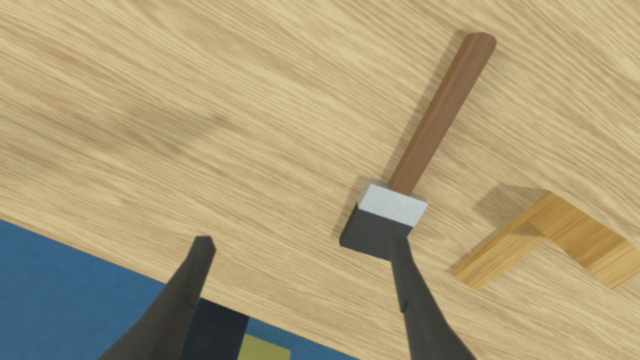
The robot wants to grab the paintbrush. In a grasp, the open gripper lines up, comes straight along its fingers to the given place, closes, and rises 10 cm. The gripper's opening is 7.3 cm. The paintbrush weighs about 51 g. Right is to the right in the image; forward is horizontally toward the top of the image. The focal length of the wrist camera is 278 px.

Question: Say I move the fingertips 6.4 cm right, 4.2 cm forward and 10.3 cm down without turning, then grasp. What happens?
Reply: The fingers miss it, and close on air.

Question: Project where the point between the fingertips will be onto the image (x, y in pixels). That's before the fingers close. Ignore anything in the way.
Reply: [405, 98]

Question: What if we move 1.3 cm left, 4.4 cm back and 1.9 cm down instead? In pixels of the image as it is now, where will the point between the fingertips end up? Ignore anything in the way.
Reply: [282, 286]

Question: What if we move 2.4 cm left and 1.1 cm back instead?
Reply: [247, 262]

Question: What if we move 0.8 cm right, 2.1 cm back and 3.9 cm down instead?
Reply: [321, 229]

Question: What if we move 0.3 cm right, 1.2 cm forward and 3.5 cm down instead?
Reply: [311, 181]
